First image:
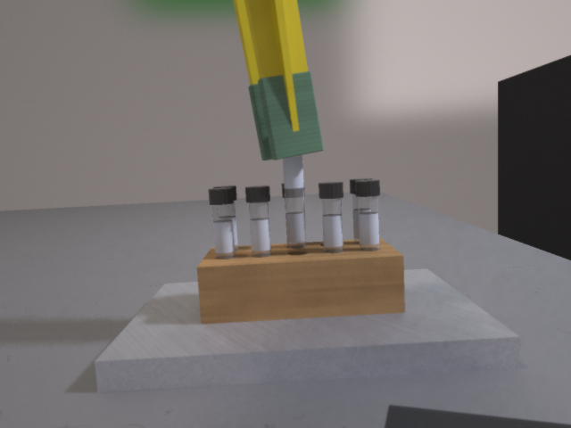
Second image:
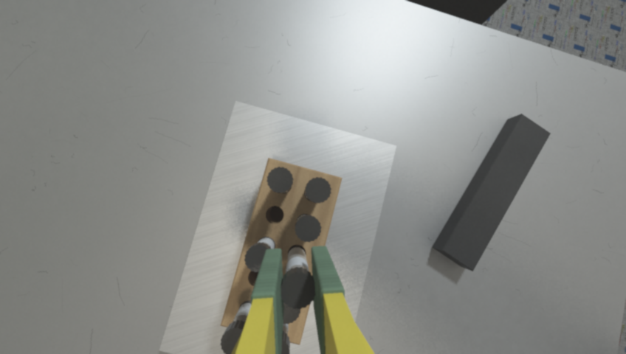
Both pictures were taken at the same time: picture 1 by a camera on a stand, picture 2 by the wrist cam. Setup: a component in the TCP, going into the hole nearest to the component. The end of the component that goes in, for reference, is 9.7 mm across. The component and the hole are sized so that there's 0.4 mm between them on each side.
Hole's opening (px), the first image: (297, 253)
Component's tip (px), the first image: (297, 248)
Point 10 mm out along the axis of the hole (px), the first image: (296, 233)
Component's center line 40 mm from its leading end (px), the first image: (293, 169)
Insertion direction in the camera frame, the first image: [0.05, 0.99, 0.12]
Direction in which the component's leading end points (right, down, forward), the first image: [0.05, 0.99, 0.11]
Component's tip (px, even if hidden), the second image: (296, 254)
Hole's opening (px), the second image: (296, 253)
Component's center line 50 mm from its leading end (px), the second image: (297, 279)
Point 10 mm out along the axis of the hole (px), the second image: (297, 257)
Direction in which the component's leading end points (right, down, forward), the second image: [-0.07, 0.09, 0.99]
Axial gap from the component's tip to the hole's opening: 2.5 mm
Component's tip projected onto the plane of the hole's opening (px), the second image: (296, 253)
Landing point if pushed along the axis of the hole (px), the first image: (297, 253)
